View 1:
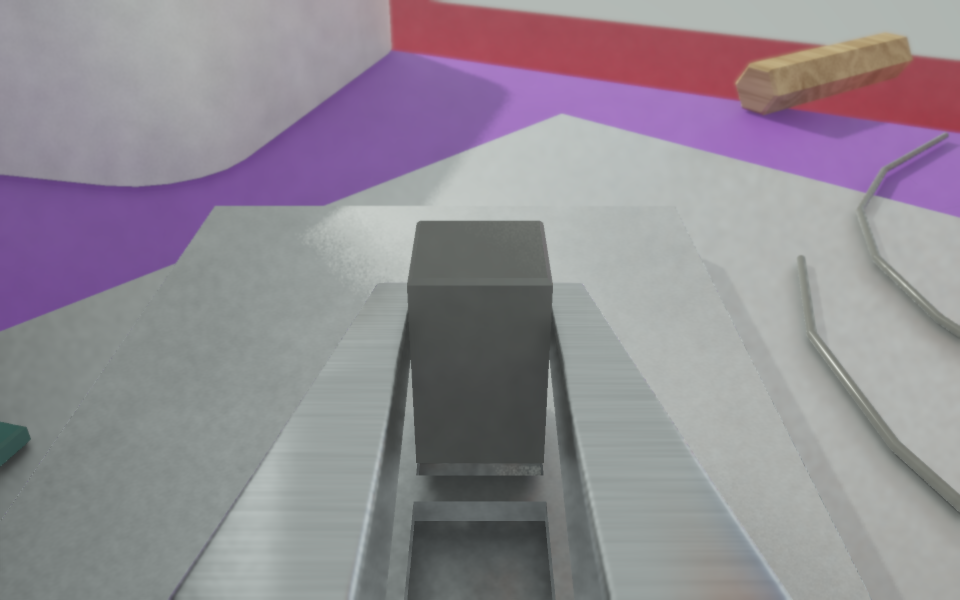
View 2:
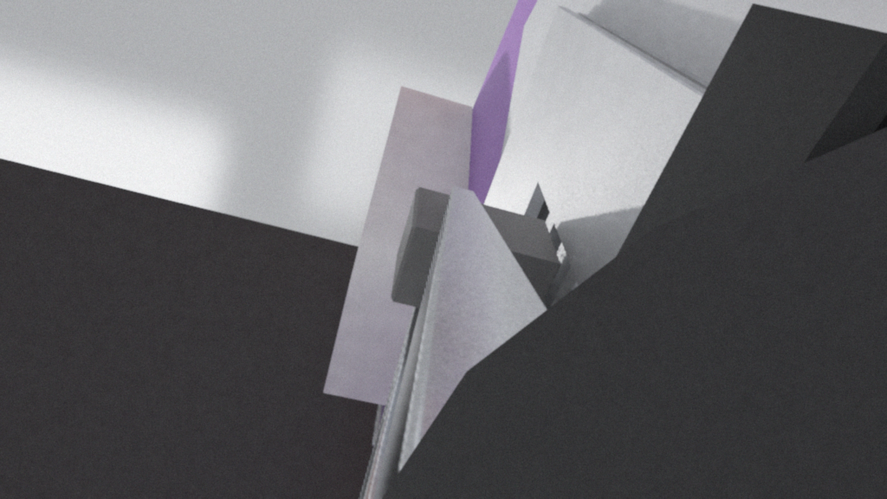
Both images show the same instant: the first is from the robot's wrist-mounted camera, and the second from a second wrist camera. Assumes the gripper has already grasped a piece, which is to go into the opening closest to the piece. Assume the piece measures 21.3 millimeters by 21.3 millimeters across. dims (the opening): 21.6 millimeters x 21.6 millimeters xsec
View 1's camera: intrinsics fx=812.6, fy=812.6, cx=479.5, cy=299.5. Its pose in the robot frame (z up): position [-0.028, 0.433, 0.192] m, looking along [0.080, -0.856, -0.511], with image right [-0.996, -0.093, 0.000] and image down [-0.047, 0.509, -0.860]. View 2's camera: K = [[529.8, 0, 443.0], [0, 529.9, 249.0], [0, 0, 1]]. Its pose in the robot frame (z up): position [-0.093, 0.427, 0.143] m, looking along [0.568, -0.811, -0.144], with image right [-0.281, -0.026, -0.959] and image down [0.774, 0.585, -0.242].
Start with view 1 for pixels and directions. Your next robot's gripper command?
It's lined up and straight, so slide it straight in.
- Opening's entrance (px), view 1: x=479, y=433
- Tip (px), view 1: x=479, y=425
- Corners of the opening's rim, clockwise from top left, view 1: x=423, y=397, x=536, y=397, x=543, y=475, x=416, y=475
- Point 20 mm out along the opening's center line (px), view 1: x=479, y=341
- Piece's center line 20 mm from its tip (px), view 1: x=479, y=331
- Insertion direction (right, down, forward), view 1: [0.00, 0.86, 0.51]
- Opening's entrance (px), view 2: x=545, y=277
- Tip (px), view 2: x=538, y=275
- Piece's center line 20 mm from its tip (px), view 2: x=464, y=257
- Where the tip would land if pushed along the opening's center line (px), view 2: x=545, y=277
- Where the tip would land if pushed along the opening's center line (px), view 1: x=479, y=433
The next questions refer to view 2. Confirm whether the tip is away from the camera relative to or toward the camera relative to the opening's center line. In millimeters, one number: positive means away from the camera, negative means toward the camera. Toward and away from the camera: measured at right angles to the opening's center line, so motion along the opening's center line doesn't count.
0.1
